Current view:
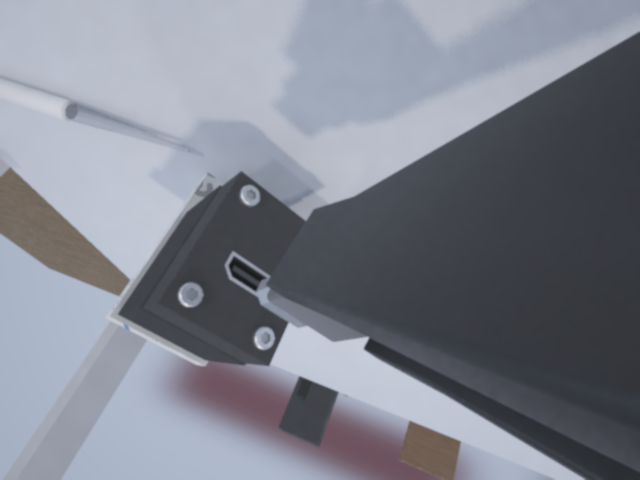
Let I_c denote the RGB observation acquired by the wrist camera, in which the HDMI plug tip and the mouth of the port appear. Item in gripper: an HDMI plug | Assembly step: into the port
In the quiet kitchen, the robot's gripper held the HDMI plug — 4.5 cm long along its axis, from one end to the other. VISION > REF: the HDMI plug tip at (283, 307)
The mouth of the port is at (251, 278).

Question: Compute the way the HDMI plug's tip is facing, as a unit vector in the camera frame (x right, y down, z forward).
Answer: [-0.61, 0.29, 0.74]

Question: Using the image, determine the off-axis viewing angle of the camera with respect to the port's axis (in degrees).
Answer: 26 degrees

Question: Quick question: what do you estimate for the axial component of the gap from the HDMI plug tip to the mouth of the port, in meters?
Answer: 0.0259 m

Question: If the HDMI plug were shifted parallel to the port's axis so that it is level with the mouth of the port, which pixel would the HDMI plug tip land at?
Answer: (233, 313)

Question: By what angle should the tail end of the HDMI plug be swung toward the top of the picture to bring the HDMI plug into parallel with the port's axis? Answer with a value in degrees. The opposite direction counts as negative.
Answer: -5

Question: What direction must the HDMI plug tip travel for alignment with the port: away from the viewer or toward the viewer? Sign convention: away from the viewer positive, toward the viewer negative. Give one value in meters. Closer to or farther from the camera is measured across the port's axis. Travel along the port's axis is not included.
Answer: +0.0069

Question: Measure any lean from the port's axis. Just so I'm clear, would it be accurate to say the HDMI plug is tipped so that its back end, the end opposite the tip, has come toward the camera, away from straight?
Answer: No

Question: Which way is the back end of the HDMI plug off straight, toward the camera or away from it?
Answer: Away from the camera, by 5°.
